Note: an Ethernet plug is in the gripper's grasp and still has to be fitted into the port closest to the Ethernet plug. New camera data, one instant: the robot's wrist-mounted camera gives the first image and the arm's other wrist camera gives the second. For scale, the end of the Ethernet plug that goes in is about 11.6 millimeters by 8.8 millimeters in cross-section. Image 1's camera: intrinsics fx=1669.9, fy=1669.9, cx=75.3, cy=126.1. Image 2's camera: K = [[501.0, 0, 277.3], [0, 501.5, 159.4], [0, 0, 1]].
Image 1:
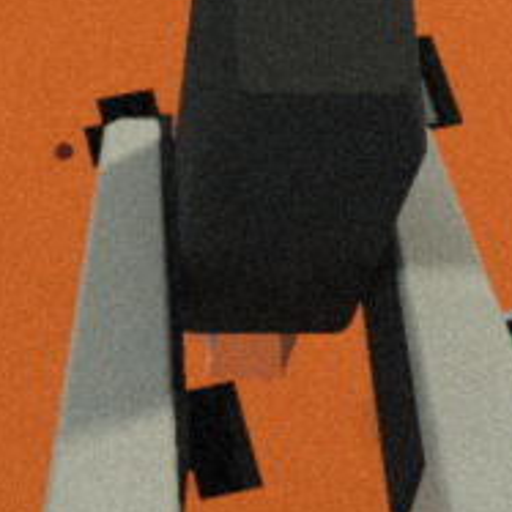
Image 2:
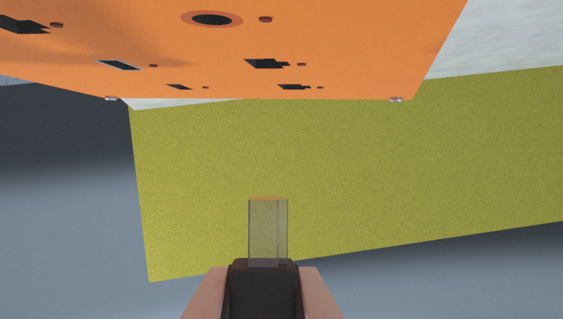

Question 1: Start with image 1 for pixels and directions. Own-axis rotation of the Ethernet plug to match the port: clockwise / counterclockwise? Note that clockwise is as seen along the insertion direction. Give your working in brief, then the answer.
Across its leading end, its midline runs from (192, 317) to (290, 317)
Matched to the port, that would run from (194, 327) to (288, 307)
So it's rolled about 13° clockwise
Final answer: Counterclockwise

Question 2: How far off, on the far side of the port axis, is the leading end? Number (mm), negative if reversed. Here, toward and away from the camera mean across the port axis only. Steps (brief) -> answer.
Image 1: leading end at (241, 317), port at (217, 439)
Image 2: leading end at (263, 197), port at (264, 63)
Let g be the gap along the axis, d the offset away from image 1's camera, and s the offset to the right in image 1
s ≈ -1.4 mm
In image 1 it looks 10.9 mm out along the axis: 0.3 g + 0.95 d + 0.01 s = 10.9
In image 2 it looks 30.1 mm out along the axis: 0.98 g + 0.17 d - 0.06 s = 30.1
Solving: g = 30.3 mm, d = 1.9 mm
Final answer: 1.9

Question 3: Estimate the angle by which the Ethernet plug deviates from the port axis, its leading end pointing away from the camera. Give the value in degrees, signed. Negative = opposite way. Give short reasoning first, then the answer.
Leading end at (241, 317)
50 mm back along its center line: (312, 48)
If it were straight, that would be at (328, 36)
The difference has a component of 15.6 px towards the camera
At about 13.62 px/mm, that's 15.6 / 13.62 = 1.1 mm
Its rear end leans asin(1.1 / 50) = 1° that way, so its leading end points away from the camera
Final answer: 1
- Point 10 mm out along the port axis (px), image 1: (226, 410)
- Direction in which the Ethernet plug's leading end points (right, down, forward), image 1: [0.00, 0.44, 0.90]
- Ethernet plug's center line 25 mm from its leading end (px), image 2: (262, 306)
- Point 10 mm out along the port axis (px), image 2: (263, 108)
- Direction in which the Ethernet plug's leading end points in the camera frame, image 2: [0.01, -1.00, 0.01]
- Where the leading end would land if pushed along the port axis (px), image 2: (267, 65)
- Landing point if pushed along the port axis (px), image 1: (210, 418)

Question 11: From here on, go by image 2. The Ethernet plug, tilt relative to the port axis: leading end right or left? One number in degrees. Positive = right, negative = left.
-1

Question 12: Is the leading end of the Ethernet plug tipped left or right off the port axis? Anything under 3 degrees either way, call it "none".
none
